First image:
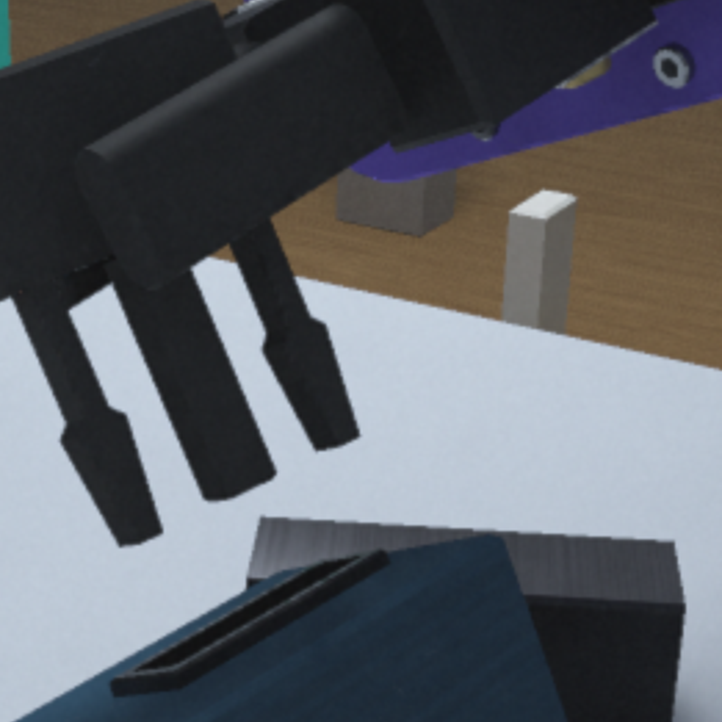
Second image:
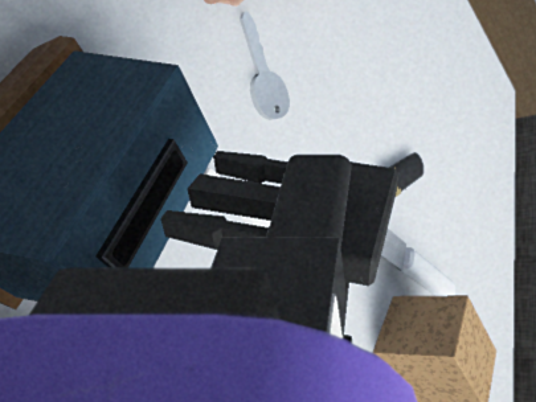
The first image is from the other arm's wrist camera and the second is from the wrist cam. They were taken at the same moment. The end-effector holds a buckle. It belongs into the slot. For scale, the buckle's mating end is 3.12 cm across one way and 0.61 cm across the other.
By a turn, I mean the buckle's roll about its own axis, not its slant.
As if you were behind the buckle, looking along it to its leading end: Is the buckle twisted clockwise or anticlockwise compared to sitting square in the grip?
clockwise
